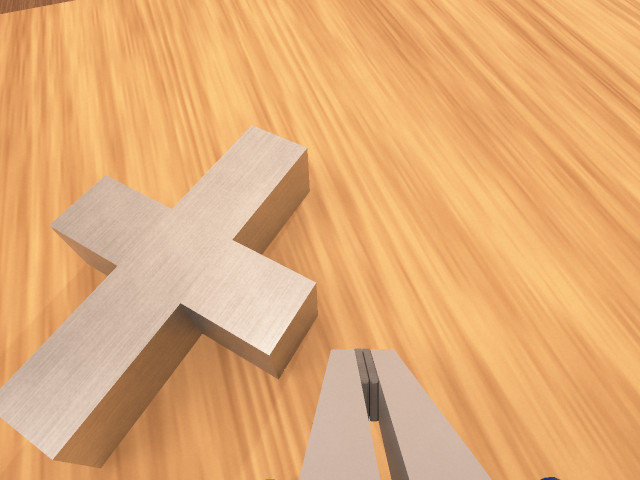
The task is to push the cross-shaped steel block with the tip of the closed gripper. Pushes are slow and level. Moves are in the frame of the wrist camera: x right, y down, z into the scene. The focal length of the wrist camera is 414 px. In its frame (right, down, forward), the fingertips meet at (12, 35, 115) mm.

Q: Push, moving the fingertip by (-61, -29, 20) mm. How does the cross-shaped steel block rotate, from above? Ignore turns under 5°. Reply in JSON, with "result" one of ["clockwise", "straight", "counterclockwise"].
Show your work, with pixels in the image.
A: The push goes from (361, 365) to (169, 256).
In the image, it goes mostly left.
The center of mass is at (187, 271). Projected to the push's height, it's at (184, 266).
The push's line passes through the center of mass.
Pushing left, through the center of mass, slides it with almost no turn.
Answer: {"result": "straight"}
